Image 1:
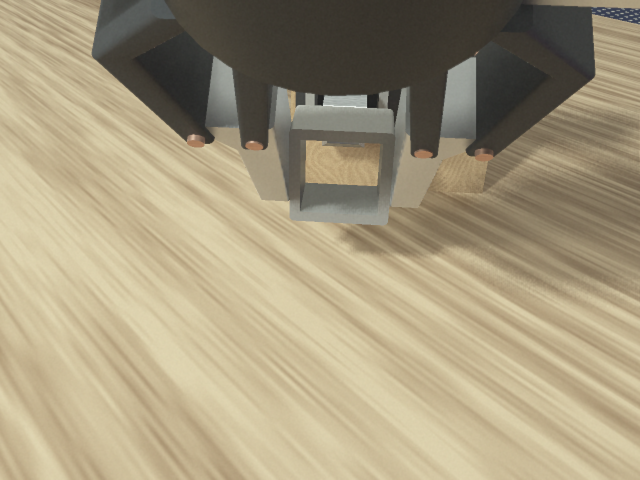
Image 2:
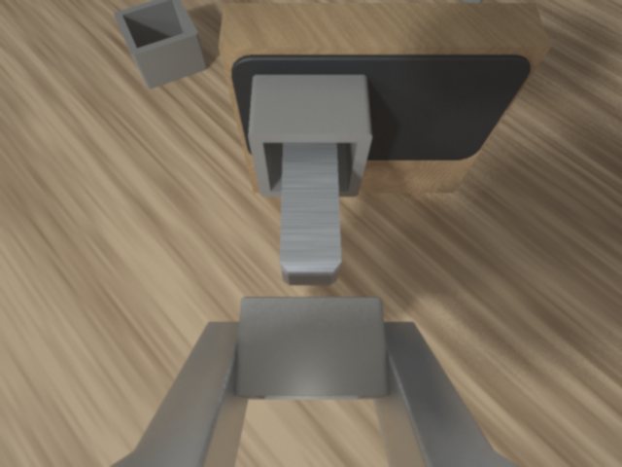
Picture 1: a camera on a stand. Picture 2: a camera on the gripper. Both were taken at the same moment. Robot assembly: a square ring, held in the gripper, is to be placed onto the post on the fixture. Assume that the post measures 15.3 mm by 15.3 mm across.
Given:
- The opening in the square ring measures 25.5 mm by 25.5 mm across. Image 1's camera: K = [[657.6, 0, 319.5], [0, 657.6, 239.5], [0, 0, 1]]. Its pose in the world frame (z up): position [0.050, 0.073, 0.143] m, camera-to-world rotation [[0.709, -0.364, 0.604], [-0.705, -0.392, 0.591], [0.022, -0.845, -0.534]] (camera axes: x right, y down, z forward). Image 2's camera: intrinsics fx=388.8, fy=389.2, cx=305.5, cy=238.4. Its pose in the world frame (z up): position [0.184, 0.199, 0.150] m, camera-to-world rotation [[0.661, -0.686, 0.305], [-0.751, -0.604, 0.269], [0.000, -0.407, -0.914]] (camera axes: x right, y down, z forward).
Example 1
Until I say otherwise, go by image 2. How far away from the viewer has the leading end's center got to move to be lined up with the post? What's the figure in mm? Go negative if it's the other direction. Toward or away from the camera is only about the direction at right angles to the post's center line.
-5.0
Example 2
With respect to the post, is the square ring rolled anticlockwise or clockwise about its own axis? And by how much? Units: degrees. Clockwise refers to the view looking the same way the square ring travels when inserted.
0 degrees
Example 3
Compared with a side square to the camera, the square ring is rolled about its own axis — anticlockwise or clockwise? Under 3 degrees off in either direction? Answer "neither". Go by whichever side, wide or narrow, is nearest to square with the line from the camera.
neither
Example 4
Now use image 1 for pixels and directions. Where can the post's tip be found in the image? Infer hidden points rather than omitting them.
(343, 129)
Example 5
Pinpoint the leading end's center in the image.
(342, 151)
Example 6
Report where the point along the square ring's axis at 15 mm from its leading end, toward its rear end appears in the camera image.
(340, 170)
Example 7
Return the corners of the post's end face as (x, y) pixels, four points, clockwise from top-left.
(328, 113), (360, 114), (358, 144), (327, 143)
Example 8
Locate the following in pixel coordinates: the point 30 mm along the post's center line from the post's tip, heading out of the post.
(340, 166)
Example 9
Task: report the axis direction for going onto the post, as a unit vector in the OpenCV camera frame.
[0.07, -0.53, 0.84]
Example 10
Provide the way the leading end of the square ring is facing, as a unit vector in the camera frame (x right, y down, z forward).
[0.07, -0.53, 0.84]
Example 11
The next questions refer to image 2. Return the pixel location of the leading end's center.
(310, 313)
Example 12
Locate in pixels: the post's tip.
(310, 279)
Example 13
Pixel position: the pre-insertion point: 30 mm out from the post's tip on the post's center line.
(310, 403)
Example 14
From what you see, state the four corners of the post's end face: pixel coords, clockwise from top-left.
(287, 272), (333, 272), (330, 285), (289, 285)
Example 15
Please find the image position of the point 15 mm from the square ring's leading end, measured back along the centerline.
(310, 372)
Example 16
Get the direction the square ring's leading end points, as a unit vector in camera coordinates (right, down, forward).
[0.00, -0.91, 0.41]
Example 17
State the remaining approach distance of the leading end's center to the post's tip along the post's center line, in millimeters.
7.8 mm
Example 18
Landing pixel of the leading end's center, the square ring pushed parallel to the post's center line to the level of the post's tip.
(310, 284)
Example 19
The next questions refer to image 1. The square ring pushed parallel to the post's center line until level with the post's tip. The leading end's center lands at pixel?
(343, 142)
